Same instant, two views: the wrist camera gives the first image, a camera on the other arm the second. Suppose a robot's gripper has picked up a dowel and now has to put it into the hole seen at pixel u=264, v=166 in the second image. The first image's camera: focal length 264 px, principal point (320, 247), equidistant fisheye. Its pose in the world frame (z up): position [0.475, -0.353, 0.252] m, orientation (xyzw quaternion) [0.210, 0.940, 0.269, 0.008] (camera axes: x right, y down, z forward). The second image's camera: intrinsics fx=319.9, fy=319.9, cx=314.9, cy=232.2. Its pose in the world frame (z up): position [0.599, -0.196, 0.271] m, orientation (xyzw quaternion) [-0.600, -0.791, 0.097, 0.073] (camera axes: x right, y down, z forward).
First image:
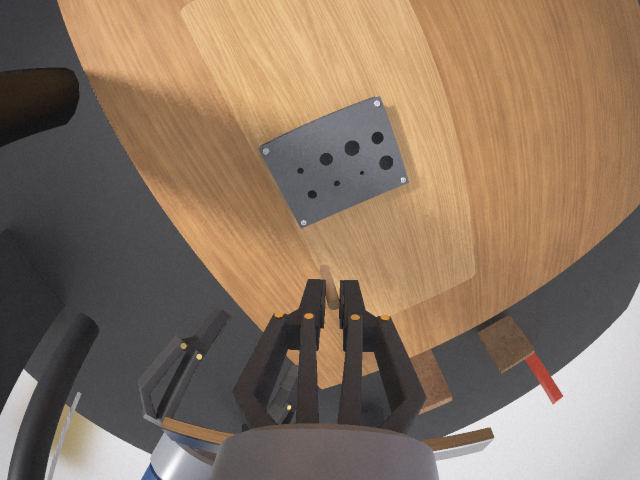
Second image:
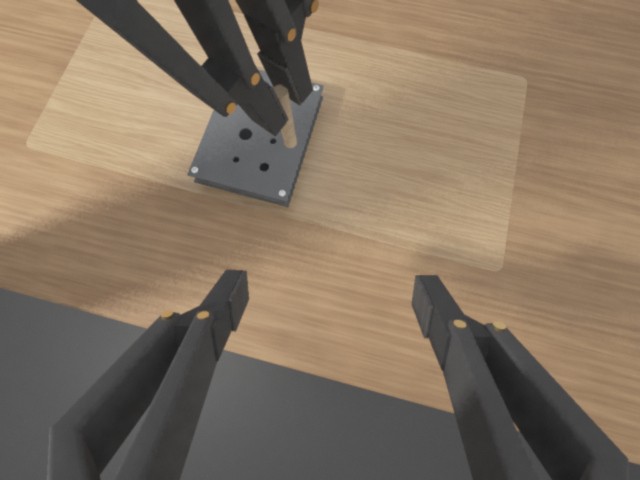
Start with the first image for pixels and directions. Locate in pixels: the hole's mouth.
(312, 194)
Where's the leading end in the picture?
(324, 269)
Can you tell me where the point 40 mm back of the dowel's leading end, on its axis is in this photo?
(333, 301)
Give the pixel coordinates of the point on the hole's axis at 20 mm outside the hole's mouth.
(313, 202)
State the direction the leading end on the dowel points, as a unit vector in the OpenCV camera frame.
[-0.13, -0.44, 0.89]
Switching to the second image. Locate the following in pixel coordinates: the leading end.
(290, 142)
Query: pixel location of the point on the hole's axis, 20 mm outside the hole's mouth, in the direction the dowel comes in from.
(260, 155)
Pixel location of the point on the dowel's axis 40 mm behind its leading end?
(281, 97)
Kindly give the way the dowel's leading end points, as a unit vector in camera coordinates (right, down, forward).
[0.05, 0.31, 0.95]
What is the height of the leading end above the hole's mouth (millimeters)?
72.5 mm
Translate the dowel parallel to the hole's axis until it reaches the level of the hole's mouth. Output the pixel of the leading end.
(297, 186)
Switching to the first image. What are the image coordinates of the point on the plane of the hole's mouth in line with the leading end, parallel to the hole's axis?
(316, 226)
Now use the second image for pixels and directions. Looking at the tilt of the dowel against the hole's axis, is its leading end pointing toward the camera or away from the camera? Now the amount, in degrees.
toward, 5°
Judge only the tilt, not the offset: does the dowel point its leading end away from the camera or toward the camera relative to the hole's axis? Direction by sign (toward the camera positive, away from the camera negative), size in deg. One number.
5
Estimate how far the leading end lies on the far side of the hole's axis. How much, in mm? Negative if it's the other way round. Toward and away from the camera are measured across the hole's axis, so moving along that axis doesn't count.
-25.1
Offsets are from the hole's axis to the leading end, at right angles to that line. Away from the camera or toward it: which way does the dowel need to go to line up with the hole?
away
